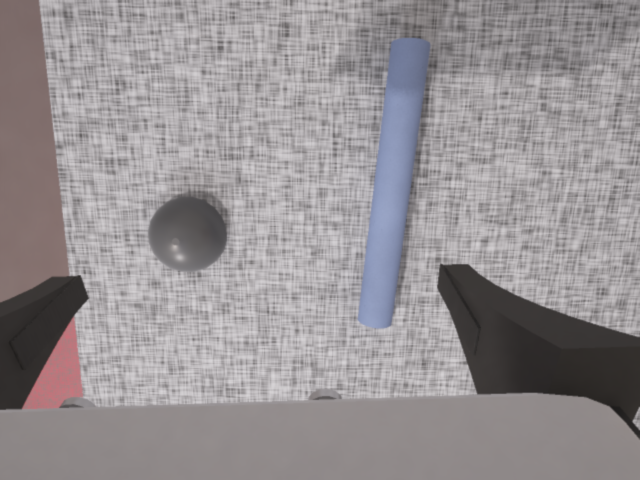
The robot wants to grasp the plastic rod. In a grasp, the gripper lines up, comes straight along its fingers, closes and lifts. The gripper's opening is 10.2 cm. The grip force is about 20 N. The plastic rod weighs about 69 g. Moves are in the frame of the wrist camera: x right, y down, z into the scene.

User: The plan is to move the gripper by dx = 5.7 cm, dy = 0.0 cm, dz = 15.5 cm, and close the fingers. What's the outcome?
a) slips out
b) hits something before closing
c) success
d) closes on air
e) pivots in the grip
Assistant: c

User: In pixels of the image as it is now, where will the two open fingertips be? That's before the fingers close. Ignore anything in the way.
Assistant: (303, 259) and (452, 254)
